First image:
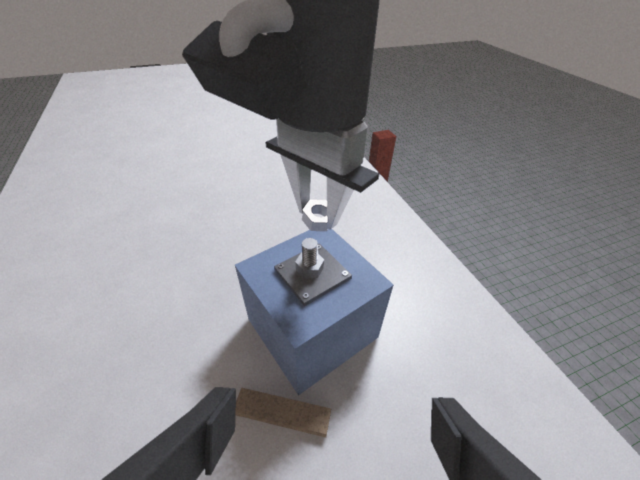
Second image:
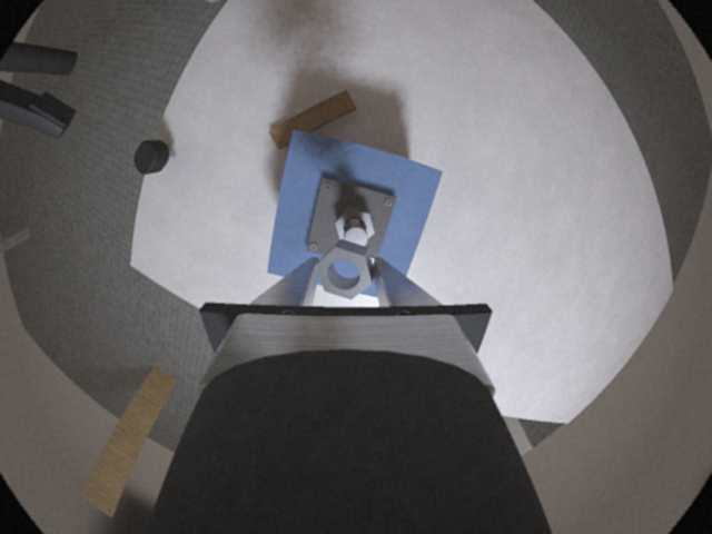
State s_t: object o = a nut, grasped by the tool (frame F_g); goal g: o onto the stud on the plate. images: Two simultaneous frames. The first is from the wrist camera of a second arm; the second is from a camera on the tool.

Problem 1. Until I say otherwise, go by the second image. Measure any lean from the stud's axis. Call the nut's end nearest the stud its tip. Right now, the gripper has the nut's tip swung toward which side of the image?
Right
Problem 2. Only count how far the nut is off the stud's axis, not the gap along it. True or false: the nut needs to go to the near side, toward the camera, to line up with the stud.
True
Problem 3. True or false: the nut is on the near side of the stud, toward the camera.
False
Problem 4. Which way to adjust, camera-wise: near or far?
Near.
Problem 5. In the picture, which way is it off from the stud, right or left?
left
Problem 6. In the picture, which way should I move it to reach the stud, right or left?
right
